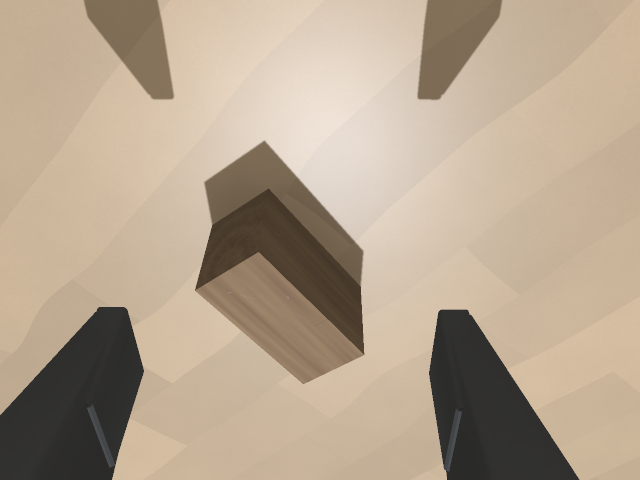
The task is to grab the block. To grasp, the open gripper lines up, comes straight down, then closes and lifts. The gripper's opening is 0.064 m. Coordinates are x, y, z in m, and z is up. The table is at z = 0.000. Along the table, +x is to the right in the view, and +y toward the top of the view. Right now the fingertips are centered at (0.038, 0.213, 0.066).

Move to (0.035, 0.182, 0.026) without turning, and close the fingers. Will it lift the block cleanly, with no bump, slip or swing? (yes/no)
yes

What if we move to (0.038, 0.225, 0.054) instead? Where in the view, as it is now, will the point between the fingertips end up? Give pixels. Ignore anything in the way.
(285, 264)

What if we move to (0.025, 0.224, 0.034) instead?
(240, 215)

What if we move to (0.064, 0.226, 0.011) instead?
(392, 159)
